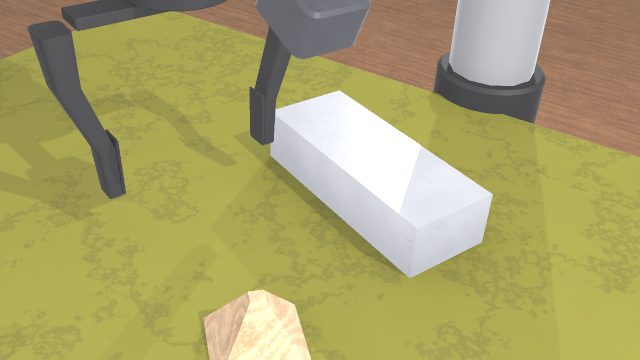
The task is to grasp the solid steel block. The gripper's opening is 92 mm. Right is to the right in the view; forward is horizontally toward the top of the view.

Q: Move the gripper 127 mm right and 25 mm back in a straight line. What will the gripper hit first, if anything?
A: The solid steel block
